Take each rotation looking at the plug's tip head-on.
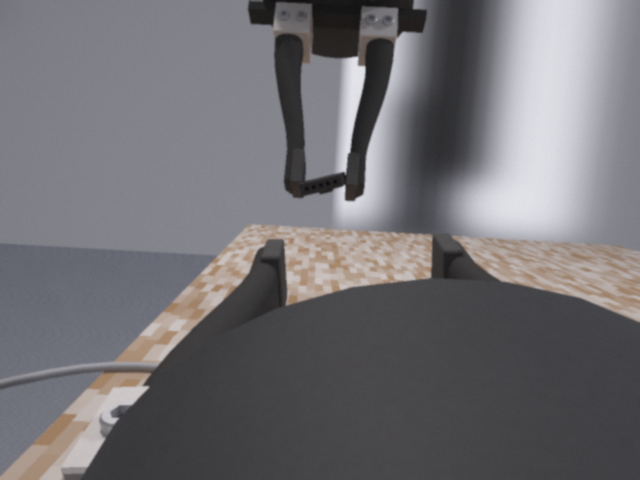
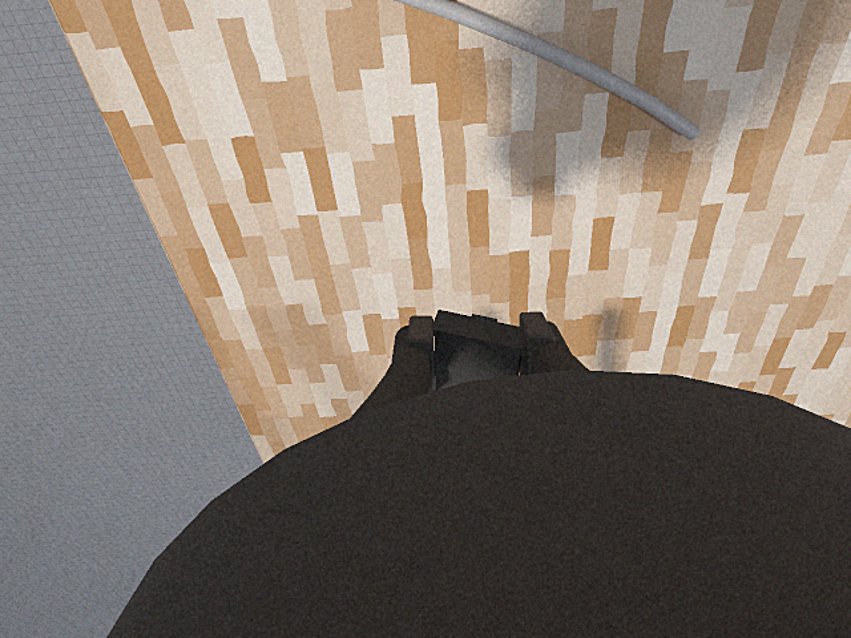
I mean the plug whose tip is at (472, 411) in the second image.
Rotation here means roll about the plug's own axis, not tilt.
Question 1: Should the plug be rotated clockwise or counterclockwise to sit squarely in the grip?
Clockwise
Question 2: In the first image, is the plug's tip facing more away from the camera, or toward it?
Toward
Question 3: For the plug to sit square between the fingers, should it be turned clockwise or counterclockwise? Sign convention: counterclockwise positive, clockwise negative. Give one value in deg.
-17
